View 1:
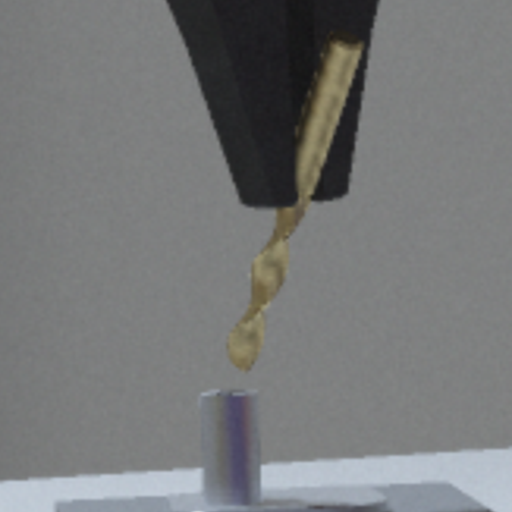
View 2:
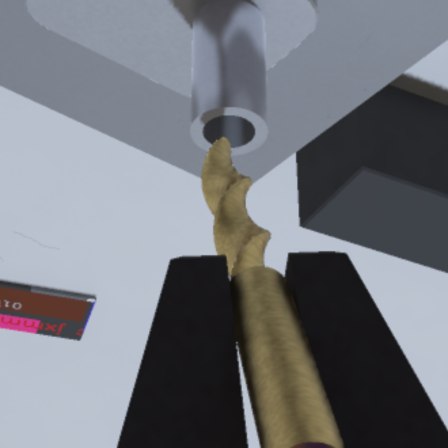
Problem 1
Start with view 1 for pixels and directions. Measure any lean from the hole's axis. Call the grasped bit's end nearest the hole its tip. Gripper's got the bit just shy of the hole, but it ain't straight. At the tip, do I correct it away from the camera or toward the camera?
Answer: Toward
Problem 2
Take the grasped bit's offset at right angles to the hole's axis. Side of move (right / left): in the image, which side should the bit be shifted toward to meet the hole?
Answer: Left
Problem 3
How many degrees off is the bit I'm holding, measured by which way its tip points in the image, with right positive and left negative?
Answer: -17°
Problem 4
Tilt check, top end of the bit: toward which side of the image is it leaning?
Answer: Right
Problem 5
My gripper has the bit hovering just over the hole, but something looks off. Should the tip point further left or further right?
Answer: Further right.
